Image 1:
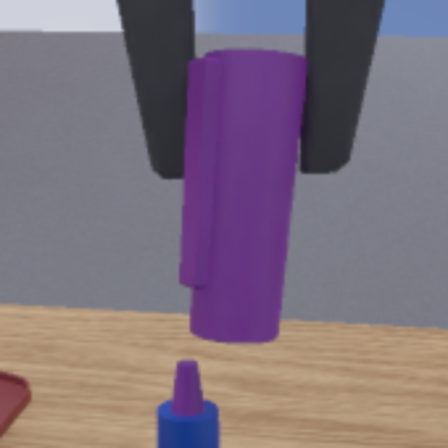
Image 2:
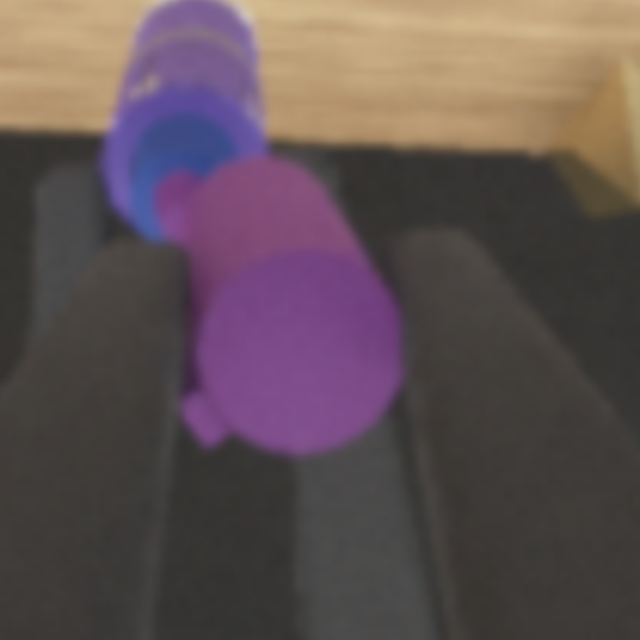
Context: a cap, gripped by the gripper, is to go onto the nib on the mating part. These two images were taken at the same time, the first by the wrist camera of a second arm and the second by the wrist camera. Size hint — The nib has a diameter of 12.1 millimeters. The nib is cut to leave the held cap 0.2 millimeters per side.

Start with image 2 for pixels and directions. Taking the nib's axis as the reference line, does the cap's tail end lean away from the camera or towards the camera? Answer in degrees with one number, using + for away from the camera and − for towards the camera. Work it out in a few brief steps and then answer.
If it were straight, the cap would be seen about 18° from end-on
It's seen about 13° from end-on
Its tail end leans 18 - 13 = 5° towards the camera, so its leading end points away from the camera
Answer: -5
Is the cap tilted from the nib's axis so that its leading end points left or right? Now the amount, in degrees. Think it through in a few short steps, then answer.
Leading end at (259, 232)
30 mm back along its center line: (289, 317)
If it were straight, that would be at (267, 353)
The difference has a component of 21.2 px right
At about 13.06 px/mm, that's 21.2 / 13.06 = 1.6 mm
Its tail end leans asin(1.6 / 30) = 3° that way, so its leading end points left
Answer: 3° left
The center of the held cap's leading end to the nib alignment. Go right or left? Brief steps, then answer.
Leading end at (259, 232), nib at (179, 224)
Gap along the axis ≈ 4.8 mm
Pushed straight on, it lands at (258, 217)
Its miss has a component of 78.4 px right
Scale that way ≈ 10.22 px/mm
Offset = 78.4 / 10.22 = 7.7 mm
Answer: Left
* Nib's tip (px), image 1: (187, 362)
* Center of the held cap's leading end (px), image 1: (233, 334)
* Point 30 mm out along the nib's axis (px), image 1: (185, 168)
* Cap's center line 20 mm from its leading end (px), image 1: (243, 204)
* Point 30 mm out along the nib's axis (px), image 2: (169, 338)
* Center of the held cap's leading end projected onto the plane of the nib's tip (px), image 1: (232, 362)
